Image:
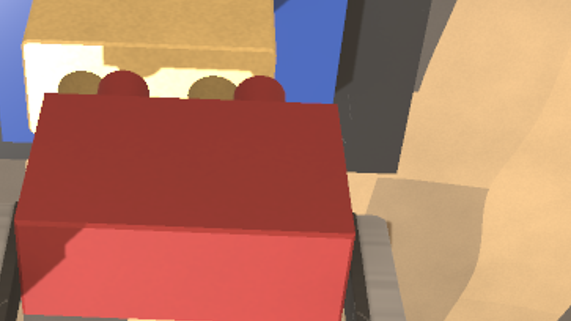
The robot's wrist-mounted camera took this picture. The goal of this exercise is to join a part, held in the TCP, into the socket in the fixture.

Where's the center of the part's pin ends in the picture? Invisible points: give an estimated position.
[191, 92]
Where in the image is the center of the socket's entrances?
[148, 94]
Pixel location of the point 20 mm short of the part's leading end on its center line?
[187, 181]
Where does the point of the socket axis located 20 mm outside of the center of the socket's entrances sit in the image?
[139, 186]
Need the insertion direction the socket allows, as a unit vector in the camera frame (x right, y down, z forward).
[0.04, -0.66, 0.75]
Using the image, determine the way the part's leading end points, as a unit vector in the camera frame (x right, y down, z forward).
[0.04, -0.61, 0.79]
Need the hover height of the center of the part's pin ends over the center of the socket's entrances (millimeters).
4.6
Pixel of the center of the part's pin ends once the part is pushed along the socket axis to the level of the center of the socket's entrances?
[192, 72]
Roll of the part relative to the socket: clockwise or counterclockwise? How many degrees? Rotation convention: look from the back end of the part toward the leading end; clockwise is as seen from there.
0°
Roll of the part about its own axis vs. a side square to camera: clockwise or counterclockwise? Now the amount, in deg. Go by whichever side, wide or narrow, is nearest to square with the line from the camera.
1° counterclockwise
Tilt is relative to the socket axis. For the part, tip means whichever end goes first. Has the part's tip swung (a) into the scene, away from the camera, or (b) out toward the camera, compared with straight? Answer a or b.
a
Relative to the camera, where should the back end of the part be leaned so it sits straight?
Away from the camera
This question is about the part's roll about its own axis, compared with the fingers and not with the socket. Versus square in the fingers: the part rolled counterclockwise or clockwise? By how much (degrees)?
0°
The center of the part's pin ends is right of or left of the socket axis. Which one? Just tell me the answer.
Right
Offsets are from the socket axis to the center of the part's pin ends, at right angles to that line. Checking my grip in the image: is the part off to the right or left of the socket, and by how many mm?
Right, 6.1 mm
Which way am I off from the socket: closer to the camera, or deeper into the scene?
Closer to the camera.
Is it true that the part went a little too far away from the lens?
No
